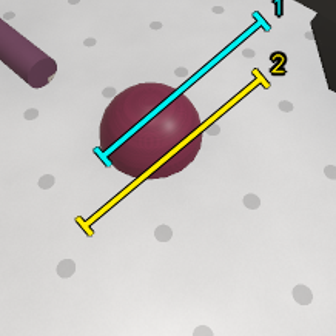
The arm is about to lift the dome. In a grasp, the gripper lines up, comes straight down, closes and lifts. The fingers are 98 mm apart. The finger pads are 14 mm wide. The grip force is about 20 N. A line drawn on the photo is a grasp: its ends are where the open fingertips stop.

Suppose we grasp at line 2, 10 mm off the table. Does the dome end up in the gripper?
No.
